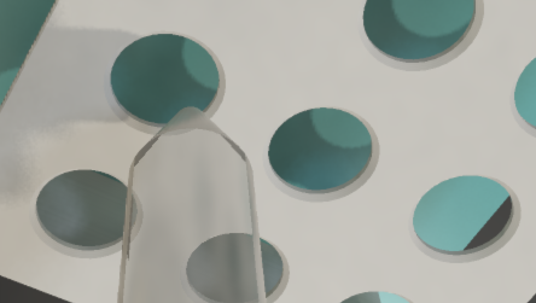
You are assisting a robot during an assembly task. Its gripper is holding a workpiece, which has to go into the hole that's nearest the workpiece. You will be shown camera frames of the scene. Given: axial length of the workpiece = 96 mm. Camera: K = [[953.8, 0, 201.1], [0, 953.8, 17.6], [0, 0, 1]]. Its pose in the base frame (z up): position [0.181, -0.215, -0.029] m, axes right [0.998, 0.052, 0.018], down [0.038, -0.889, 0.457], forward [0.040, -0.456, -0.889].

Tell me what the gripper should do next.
Move the workpiece 5.0 mm left and 1.3 mm away from the camera. Then guide it straight in.

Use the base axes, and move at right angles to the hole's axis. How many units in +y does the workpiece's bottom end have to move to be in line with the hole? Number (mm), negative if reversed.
-1.4

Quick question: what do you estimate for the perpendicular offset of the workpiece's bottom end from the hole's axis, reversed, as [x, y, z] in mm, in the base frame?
[-4.9, -1.4, 0.0]

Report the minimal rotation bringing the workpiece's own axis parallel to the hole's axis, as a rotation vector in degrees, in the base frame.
[0, 0, 0]

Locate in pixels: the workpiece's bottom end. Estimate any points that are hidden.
(190, 118)

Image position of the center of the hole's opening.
(164, 85)

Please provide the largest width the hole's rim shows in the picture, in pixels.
110

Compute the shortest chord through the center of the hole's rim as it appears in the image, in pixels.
94

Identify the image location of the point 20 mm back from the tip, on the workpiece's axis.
(191, 185)

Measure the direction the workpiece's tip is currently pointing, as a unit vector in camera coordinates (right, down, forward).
[-0.01, -0.46, 0.89]

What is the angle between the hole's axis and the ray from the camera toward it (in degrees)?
31

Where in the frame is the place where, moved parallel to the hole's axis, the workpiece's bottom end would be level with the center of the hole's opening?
(190, 79)
